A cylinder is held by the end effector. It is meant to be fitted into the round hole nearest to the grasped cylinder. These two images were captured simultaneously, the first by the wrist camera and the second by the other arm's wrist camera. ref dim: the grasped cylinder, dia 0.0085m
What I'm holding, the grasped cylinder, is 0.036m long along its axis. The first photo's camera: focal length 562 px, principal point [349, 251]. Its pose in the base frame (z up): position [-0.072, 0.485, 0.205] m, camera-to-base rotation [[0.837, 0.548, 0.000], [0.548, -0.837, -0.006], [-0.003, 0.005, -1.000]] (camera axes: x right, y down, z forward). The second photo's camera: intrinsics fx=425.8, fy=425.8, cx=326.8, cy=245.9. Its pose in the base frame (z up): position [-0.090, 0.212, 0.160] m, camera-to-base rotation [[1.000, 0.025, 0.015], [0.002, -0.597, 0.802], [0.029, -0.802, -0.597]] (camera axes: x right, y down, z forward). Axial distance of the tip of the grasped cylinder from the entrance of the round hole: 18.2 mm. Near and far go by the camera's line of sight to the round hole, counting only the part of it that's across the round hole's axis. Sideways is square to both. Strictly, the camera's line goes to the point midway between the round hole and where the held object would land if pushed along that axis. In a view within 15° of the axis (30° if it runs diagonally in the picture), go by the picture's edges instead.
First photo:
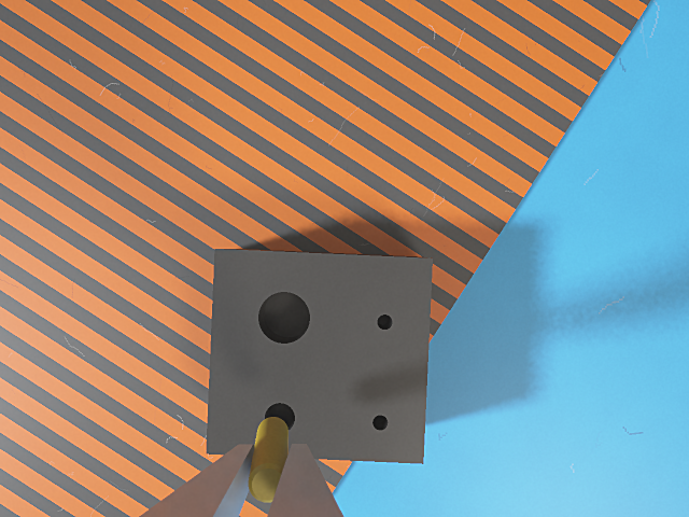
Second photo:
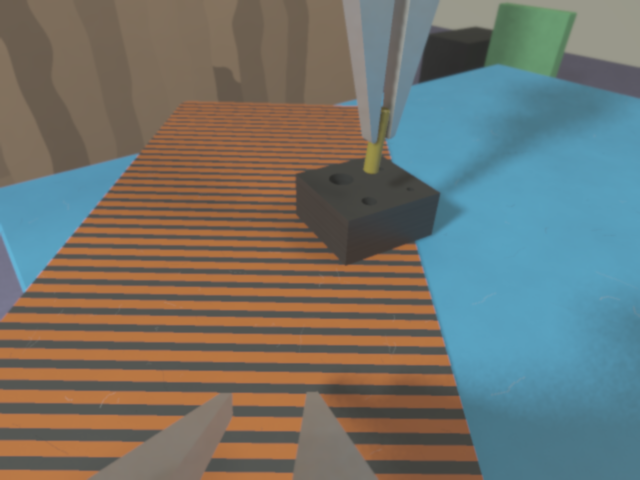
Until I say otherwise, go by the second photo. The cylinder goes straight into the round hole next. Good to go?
No. Tilt the cylinder's tail end 4 degrees left and 4 degrees to the near side, pivoting on its tip. Move the cylinder 0.9 mm right and 1.7 mm to the near side. Then guide it straight in.
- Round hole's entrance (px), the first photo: [279, 418]
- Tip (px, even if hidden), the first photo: [272, 431]
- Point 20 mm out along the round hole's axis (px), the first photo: [270, 440]
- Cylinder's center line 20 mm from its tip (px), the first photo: [270, 457]
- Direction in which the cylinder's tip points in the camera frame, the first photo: [-0.11, 0.00, 0.99]
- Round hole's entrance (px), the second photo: [369, 201]
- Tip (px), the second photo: [370, 171]
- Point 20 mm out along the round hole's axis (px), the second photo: [372, 170]
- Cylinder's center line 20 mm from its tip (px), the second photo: [376, 137]
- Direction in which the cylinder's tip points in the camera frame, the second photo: [-0.12, 0.83, 0.54]
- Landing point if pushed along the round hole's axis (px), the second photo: [367, 199]
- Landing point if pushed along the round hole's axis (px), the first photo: [281, 412]
